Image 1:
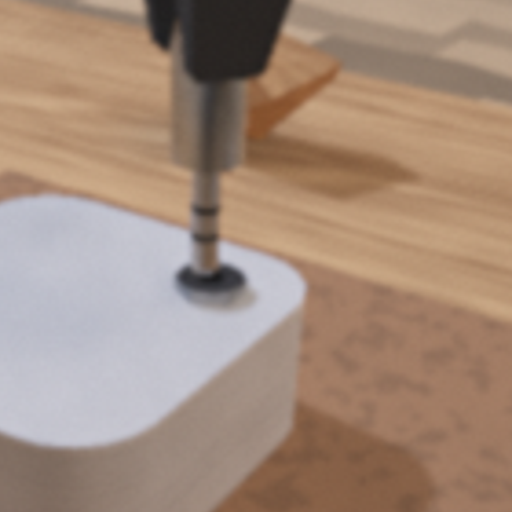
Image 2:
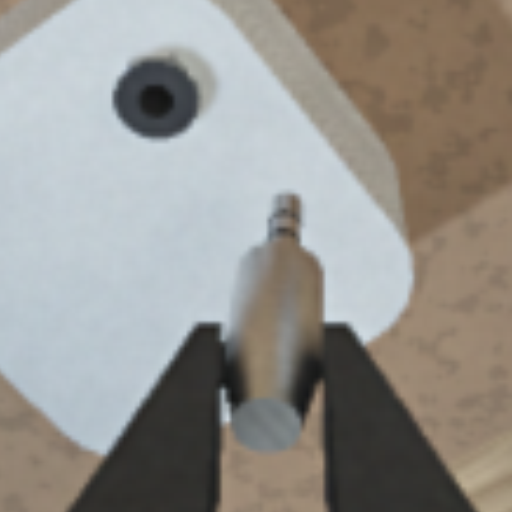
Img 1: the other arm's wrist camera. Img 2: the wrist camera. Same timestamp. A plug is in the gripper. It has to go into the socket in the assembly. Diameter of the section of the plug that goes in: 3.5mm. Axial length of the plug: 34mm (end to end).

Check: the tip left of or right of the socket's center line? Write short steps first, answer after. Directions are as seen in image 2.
Tip at x=286, y=203, socket at x=156, y=101
Gap along the axis ≈ 9.6 mm
Pushed straight in, it lands at x=287, y=159
Its miss has a component of 137.5 px right
Scale that way ≈ 8.79 px/mm
Offset = 137.5 / 8.79 = 15.6 mm
Answer: right

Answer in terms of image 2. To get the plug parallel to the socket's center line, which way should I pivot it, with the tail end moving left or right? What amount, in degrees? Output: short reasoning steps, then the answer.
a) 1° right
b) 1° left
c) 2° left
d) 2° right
Tip at x=286, y=203
30 mm back along its center line: x=269, y=390
If it were straight, that would be at x=284, y=389
The difference has a component of 15.0 px left
At about 11.91 px/mm, that's 15.0 / 11.91 = 1.3 mm
Its tail end leans asin(1.3 / 30) = 2° that way, so its tip points right
Answer: d

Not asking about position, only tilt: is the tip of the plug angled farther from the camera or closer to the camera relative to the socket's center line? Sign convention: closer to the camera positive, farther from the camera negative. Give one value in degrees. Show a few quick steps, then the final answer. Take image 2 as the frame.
Tip at x=286, y=203
30 mm back along its center line: x=269, y=390
If it were straight, that would be at x=284, y=389
The difference has a component of 2.5 px farther from the camera
At about 9.53 px/mm, that's 2.5 / 9.53 = 0.3 mm
Its tail end leans asin(0.3 / 30) = 1° that way, so its tip points closer to the camera
Answer: 1

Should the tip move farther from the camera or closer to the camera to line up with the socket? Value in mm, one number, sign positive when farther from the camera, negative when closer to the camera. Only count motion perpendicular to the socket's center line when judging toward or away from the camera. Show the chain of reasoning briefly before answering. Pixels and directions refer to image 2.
Image 2: tip at x=286, y=203, socket at x=156, y=101
Image 1: tip at x=204, y=269, socket at x=211, y=277
Let g be the gap along the axis, d the offset away from image 2's camera, and s the offset to the right in image 2
s ≈ 15.6 mm
In image 2 it looks 7.1 mm out along the axis: 0.45 g + 0.89 d - 0.12 s = 7.1
In image 1 it looks 0.9 mm out along the axis: 0.89 g - 0.13 d - 0.44 s = 0.9
Solving: g = 9.5 mm, d = 5.3 mm
Answer: -5.3

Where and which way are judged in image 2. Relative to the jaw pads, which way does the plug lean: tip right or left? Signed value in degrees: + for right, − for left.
3

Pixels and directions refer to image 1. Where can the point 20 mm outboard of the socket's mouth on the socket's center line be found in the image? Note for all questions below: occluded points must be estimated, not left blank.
x=218, y=139

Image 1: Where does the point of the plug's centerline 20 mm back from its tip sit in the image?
x=208, y=110

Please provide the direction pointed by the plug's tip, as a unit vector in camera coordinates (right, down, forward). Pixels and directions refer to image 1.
[-0.03, 0.89, 0.46]

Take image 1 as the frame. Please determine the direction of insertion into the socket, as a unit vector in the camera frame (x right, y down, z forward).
[-0.05, 0.87, 0.50]

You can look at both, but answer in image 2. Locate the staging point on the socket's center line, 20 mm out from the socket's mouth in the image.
x=133, y=191

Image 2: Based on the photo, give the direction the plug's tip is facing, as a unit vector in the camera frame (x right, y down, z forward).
[0.06, -0.45, 0.89]

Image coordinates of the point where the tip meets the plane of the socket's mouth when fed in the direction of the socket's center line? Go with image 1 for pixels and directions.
x=201, y=337
